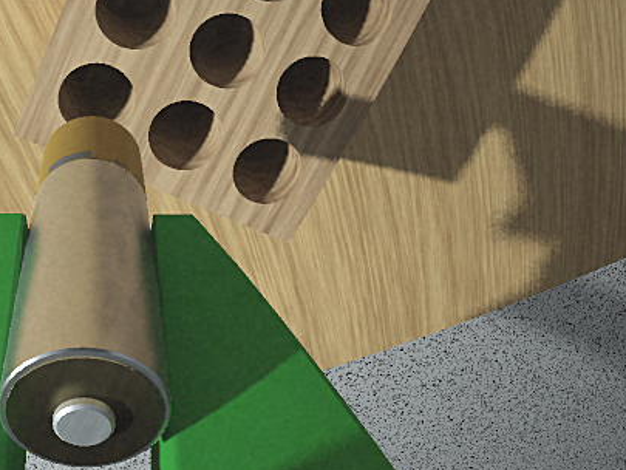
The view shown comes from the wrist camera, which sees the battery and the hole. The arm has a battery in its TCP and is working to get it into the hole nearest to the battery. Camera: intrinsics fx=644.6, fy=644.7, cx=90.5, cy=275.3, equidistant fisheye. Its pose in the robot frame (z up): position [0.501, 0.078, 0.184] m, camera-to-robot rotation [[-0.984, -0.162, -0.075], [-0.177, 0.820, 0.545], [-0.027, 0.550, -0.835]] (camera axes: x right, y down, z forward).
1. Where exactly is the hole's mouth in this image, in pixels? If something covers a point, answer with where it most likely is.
[96, 100]

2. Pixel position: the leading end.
[92, 161]

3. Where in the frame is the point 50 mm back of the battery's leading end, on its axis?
[84, 416]

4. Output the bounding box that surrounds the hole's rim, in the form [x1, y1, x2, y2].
[57, 62, 135, 135]

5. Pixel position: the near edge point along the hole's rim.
[98, 63]

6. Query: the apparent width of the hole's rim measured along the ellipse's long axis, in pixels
77 px

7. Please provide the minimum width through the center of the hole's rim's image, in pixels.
72 px

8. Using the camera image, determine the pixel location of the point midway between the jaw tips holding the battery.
[89, 236]

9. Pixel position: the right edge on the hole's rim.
[135, 102]

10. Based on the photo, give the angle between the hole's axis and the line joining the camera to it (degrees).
18°

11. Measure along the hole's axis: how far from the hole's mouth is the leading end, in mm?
34.5 mm

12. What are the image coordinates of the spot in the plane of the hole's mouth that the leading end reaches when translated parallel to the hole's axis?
[96, 92]

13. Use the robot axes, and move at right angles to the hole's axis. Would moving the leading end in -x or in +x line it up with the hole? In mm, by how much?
-x, 0.3 mm

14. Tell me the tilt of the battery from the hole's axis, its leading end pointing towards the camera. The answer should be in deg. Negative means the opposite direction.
1

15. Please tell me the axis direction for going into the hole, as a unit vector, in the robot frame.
[0.00, 0.00, -1.00]

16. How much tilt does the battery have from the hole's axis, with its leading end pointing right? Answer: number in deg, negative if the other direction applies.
-1

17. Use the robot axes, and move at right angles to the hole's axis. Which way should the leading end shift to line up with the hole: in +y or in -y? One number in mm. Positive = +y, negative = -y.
1.6

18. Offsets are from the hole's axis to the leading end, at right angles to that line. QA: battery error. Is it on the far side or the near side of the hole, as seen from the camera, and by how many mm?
Near side, 1.6 mm

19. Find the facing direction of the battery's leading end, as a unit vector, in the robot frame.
[0.02, -0.01, -1.00]

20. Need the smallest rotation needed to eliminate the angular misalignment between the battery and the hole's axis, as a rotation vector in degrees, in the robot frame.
[1, 1, 0]

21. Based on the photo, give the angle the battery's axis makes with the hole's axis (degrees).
1°
